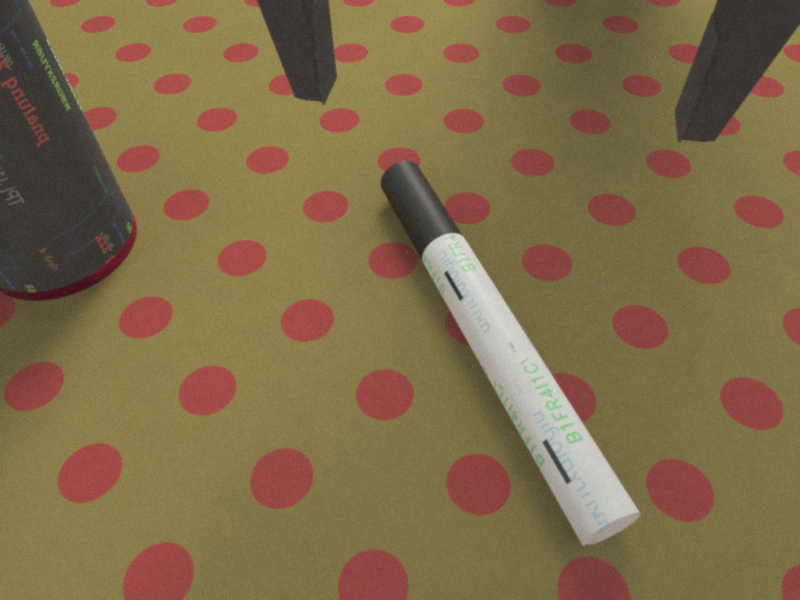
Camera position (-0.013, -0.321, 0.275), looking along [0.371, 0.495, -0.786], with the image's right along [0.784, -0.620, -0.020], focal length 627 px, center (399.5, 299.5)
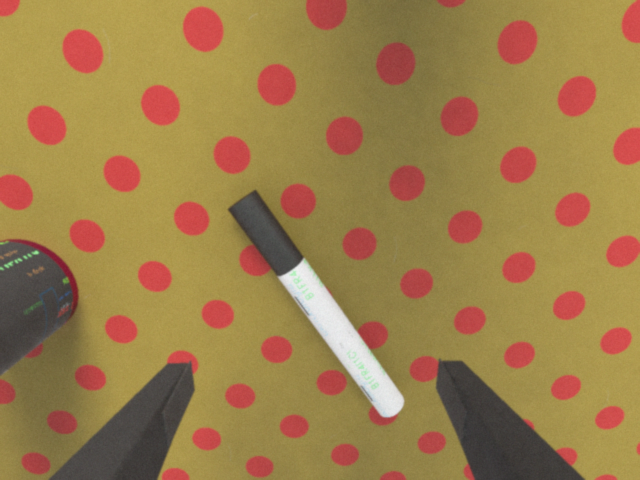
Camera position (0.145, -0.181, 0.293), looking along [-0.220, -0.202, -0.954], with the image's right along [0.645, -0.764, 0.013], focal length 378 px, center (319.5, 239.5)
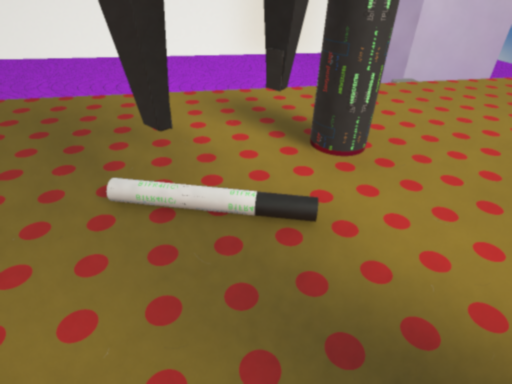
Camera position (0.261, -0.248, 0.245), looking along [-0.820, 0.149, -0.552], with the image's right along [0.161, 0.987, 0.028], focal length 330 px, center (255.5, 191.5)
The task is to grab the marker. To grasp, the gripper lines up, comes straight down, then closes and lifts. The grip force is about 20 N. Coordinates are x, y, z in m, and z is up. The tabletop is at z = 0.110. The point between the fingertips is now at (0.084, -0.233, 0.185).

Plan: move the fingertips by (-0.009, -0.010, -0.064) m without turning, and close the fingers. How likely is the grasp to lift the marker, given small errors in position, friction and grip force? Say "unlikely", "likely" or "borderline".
borderline

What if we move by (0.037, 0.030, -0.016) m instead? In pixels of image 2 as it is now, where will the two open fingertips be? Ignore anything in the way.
(197, 225) and (439, 224)
